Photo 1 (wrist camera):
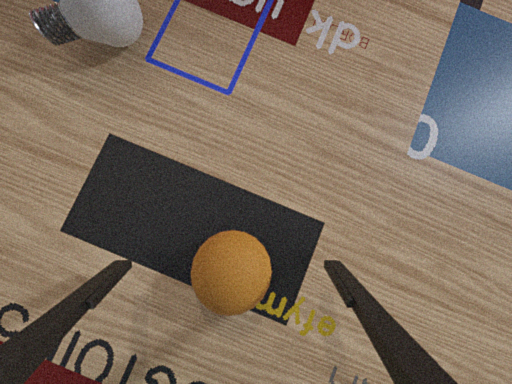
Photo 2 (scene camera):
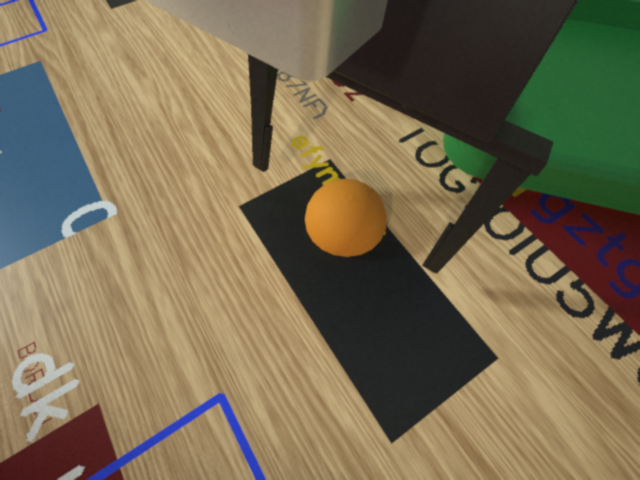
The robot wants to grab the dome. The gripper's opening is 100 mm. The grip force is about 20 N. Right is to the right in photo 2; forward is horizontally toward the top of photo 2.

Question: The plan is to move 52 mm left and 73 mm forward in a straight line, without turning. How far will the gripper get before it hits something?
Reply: About 37 mm
